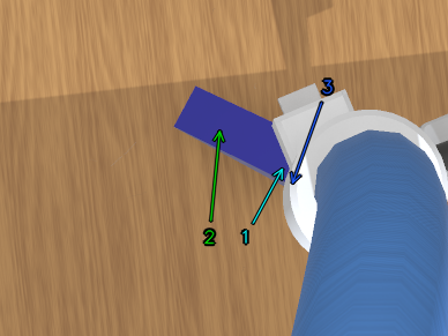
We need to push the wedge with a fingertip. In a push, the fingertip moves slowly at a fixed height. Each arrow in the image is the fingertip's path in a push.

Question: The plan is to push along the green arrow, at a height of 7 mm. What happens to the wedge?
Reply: It slides, and turns clockwise by about 25° (seen from above).
